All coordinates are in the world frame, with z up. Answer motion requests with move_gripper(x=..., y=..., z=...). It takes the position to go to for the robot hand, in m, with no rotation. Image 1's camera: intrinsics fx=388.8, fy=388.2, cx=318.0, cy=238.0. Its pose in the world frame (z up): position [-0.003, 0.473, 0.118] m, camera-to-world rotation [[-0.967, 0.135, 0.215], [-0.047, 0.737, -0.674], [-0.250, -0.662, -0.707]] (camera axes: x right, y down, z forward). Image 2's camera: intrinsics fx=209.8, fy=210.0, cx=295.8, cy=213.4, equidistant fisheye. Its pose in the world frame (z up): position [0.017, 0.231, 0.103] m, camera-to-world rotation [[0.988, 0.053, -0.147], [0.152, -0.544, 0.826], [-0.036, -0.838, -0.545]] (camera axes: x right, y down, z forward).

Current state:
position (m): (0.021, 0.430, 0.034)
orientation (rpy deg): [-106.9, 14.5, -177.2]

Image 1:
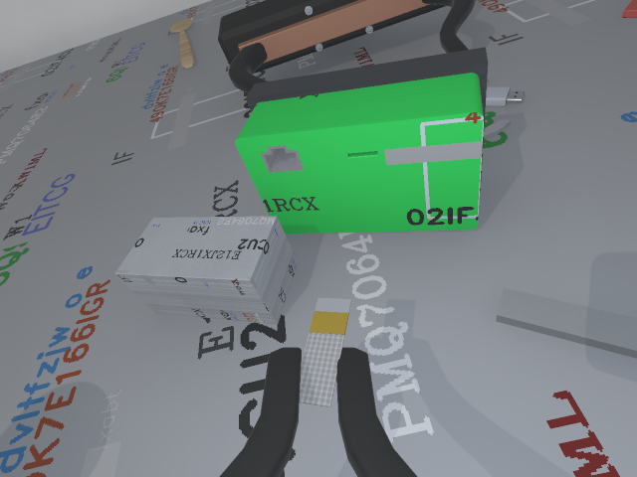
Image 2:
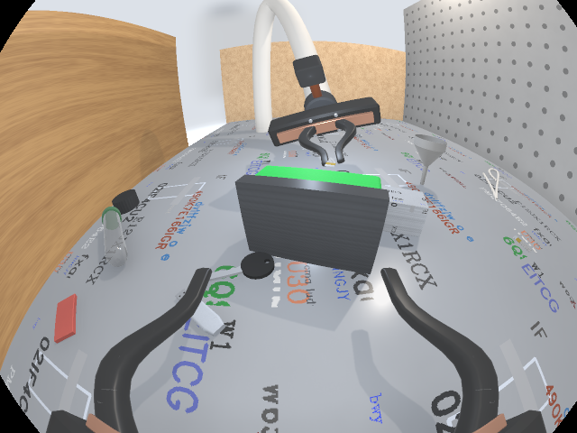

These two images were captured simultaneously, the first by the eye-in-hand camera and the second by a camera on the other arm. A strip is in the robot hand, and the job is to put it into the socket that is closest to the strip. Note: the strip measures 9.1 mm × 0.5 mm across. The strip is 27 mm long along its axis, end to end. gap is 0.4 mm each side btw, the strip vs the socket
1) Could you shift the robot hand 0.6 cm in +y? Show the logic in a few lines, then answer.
Now at (0.021, 0.430, 0.034)
Move by (0.000, 0.006, 0.000)
x: 0.021 + 0.000 = 0.021
y: 0.430 + 0.006 = 0.436
z: 0.034 + 0.000 = 0.034
=> move_gripper(x=0.021, y=0.436, z=0.034)
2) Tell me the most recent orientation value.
[-106.9, 14.5, -177.2]
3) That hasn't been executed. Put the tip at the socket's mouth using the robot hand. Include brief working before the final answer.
Now at (0.021, 0.430, 0.034)
Move by (-0.010, -0.053, 0.006)
x: 0.021 - 0.010 = 0.011
y: 0.430 - 0.053 = 0.377
z: 0.034 + 0.006 = 0.040
=> move_gripper(x=0.011, y=0.377, z=0.040)
